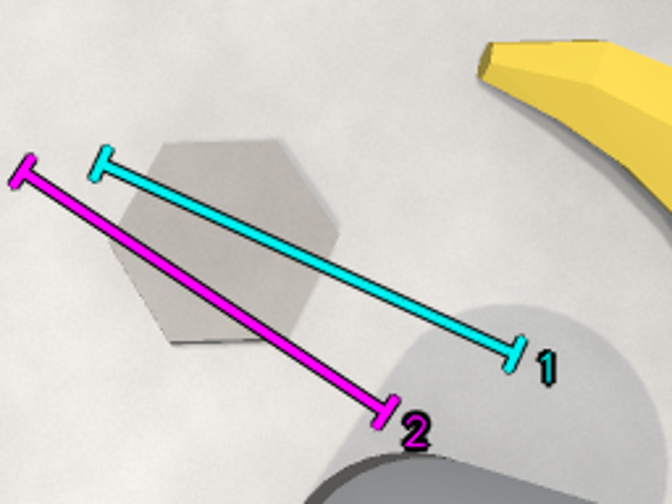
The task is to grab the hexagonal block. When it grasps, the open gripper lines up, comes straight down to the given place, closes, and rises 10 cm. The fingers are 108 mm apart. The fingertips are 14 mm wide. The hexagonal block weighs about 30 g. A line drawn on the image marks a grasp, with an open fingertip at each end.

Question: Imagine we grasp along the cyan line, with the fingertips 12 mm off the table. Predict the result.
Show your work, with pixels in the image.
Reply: Open fingertips: [100, 163] and [515, 354]
Way in: clear.
The fingers overlap it by 6 mm from their tips.
Width at the pads: 46 mm
Once gripped, the pads press on it head-on.
Weight: about 30 g
Center of mass: [222, 244], 5 mm horizontally from the middle of where it's gripped
The pads can hold that.
Answer: It's held firmly, and lifts cleanly.
